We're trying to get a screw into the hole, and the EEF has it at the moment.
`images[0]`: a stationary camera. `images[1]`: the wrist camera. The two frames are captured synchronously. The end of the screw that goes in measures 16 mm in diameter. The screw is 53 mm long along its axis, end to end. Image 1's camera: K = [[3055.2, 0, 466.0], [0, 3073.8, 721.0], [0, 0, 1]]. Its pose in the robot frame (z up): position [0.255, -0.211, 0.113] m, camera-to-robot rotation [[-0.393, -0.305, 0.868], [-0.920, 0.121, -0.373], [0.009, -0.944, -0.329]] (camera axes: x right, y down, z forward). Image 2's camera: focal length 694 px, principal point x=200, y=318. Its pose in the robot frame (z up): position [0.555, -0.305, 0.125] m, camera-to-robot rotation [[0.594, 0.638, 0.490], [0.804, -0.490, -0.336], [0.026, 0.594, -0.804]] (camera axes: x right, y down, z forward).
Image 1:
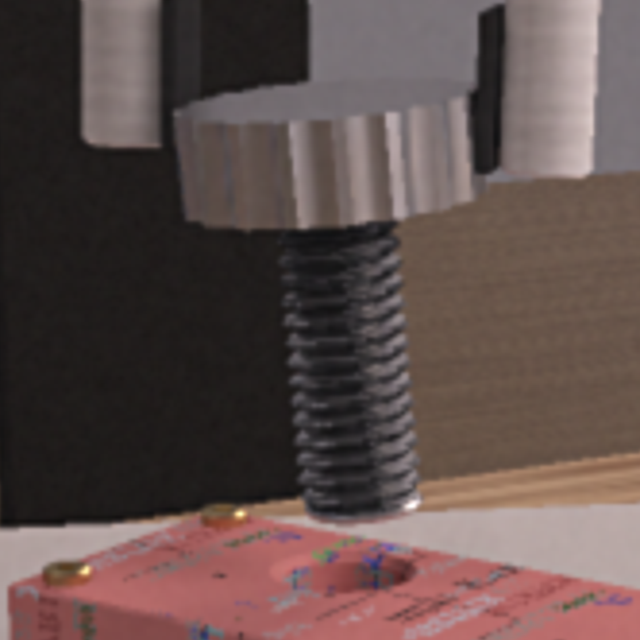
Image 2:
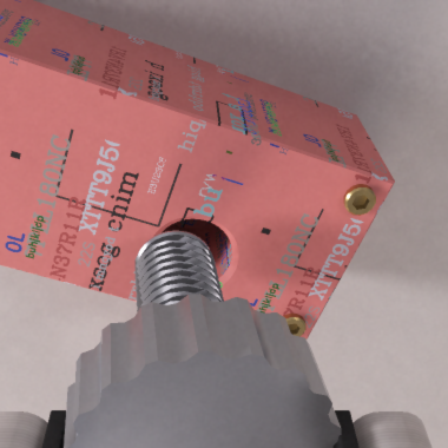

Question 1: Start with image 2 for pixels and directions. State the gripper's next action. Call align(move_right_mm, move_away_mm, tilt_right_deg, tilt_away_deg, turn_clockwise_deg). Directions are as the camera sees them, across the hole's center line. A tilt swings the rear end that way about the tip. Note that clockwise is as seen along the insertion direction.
align(3.9, 4.5, -5, 1, 0)
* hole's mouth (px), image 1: x=343, y=571
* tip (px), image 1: x=363, y=509
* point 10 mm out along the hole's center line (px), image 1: x=343, y=497
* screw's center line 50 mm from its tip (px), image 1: x=327, y=120
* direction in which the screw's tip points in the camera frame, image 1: [0.08, 0.94, 0.32]
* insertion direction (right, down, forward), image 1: [-0.01, 0.94, 0.33]
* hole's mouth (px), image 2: x=193, y=257
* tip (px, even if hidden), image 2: x=174, y=263
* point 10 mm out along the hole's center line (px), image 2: x=193, y=282
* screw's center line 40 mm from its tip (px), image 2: x=195, y=399
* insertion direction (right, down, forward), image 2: [-0.03, -0.59, 0.80]
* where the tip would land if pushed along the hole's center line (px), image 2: x=174, y=238
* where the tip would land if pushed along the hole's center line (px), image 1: x=363, y=582
